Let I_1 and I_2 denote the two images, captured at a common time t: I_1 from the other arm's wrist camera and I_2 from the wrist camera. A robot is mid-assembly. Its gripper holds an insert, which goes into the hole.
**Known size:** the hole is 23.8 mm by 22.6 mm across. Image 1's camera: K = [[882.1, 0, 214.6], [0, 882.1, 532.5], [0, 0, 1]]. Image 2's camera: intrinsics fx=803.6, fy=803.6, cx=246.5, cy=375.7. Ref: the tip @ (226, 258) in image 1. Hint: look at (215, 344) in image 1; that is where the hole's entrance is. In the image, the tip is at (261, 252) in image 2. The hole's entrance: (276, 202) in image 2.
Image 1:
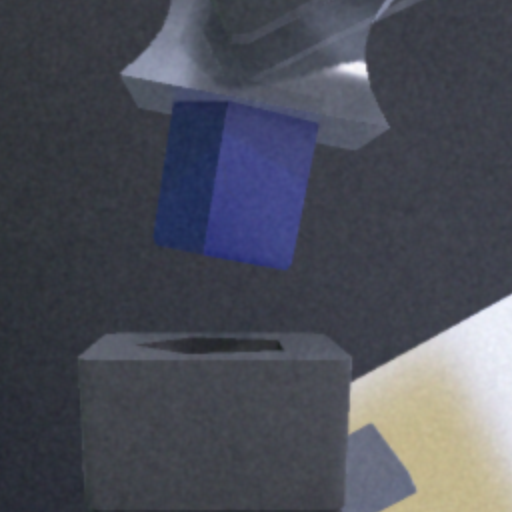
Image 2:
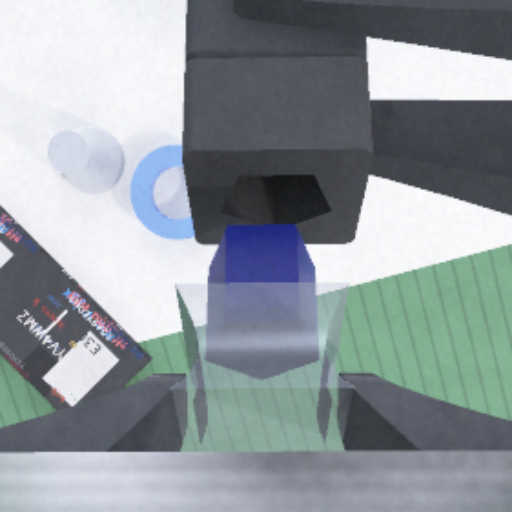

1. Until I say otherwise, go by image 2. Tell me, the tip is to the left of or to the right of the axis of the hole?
left

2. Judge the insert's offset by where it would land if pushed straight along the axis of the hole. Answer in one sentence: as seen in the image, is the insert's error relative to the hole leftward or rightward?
Its error is leftward.

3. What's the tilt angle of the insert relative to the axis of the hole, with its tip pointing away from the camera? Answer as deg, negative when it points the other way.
10

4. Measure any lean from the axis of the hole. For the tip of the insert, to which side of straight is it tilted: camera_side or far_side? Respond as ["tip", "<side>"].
["tip", "far_side"]

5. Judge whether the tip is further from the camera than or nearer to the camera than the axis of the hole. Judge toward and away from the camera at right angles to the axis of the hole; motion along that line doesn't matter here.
nearer

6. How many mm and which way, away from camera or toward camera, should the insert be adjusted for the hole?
1.8 mm away from the camera.
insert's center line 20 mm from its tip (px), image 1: (251, 116)
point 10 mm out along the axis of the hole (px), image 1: (215, 277)
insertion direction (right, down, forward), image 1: [0.00, 0.95, 0.31]
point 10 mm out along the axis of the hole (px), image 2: (276, 245)
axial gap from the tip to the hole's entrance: 12.6 mm
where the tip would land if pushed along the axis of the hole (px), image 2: (261, 197)
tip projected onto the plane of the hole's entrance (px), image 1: (226, 342)
